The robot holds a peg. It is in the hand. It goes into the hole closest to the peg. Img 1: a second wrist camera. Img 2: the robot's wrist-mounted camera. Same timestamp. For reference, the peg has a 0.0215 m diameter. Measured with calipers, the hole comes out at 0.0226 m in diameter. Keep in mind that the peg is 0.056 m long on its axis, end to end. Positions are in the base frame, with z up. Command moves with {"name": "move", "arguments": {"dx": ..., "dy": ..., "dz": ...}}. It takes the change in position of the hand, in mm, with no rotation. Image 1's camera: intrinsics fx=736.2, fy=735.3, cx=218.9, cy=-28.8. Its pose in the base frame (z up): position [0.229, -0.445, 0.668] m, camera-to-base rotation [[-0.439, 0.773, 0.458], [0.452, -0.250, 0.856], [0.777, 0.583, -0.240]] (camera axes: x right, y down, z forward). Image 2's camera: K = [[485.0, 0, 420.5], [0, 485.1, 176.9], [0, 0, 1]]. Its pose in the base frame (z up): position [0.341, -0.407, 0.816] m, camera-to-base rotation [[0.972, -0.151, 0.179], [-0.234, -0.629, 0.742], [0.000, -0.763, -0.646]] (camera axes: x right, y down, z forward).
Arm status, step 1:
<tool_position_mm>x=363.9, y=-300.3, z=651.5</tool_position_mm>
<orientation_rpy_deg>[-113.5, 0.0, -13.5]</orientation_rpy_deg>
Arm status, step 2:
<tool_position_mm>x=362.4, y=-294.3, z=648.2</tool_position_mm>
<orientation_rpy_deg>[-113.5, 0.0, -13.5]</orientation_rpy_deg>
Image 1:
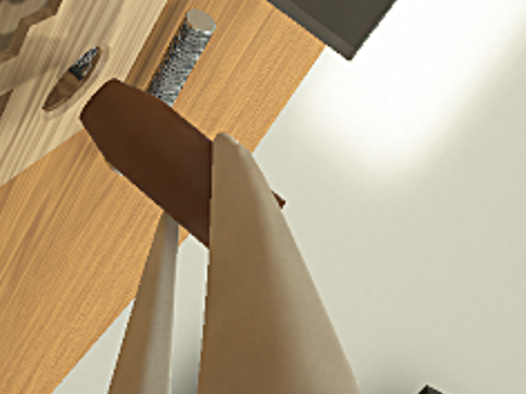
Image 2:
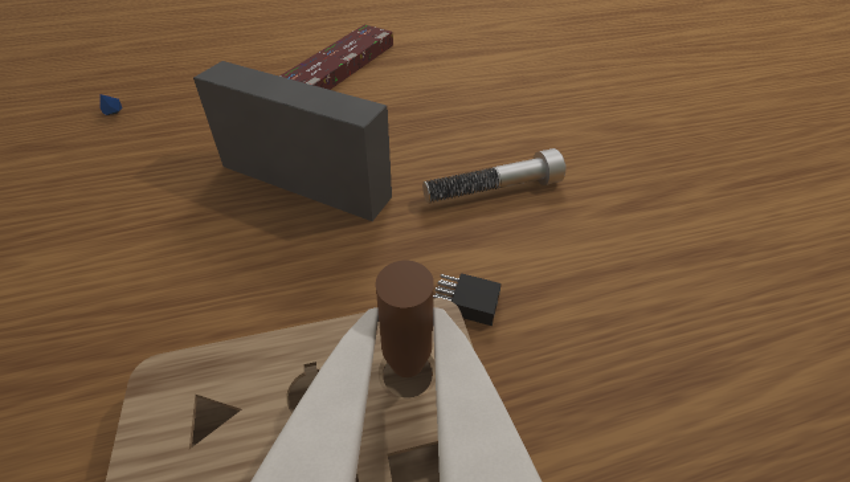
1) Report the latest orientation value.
[-113.5, 0.0, -13.5]
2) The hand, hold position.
{"name": "move", "arguments": {"dx": 0.0, "dy": 0.0, "dz": 0.0}}
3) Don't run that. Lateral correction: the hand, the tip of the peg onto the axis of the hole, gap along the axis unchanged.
{"name": "move", "arguments": {"dx": -0.1, "dy": -0.4, "dz": 0.0}}
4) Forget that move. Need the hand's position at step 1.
x=363.9, y=-300.3, z=651.5
